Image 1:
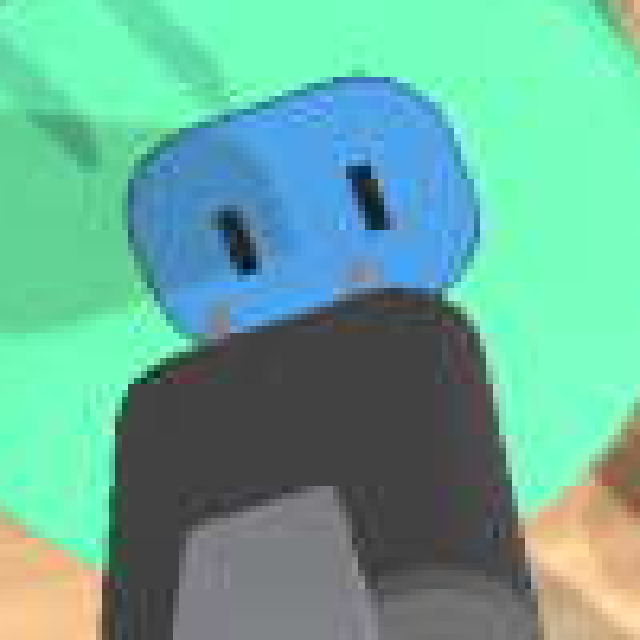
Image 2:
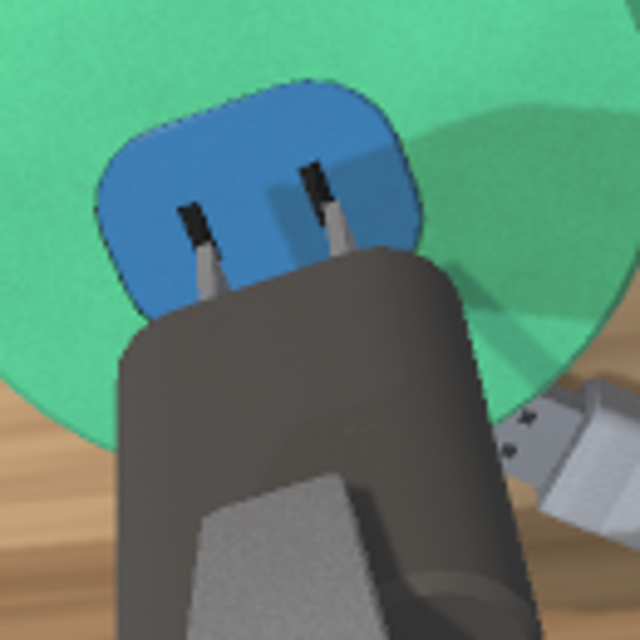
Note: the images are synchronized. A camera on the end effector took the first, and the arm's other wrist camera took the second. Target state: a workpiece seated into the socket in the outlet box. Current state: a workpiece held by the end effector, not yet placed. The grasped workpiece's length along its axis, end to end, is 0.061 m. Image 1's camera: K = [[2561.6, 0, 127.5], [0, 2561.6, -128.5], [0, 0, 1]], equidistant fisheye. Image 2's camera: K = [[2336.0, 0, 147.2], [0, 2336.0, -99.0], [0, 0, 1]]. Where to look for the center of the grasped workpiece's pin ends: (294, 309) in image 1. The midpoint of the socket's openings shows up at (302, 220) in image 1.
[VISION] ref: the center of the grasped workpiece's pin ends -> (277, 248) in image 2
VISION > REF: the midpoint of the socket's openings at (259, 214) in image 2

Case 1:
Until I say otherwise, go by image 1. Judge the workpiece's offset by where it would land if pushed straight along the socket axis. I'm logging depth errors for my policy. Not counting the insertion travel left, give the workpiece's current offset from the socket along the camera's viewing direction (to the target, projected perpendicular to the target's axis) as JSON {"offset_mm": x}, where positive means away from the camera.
{"offset_mm": 2.4}
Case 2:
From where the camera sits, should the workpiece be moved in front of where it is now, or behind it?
in front
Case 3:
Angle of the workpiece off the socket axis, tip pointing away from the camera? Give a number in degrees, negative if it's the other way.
3
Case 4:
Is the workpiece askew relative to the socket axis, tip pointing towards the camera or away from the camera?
Away
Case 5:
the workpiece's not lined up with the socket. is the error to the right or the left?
to the left
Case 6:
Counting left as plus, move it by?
-1.6 mm
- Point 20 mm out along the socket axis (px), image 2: (267, 315)
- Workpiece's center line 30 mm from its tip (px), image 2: (300, 439)
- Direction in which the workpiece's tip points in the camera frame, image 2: [-0.01, -0.39, 0.92]
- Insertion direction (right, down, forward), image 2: [0.01, -0.34, 0.94]
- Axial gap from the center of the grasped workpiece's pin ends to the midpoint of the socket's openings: 12.0 mm
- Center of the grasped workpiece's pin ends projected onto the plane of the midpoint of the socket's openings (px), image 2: (272, 191)
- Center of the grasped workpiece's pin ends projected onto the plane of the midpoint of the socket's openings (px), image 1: (288, 245)
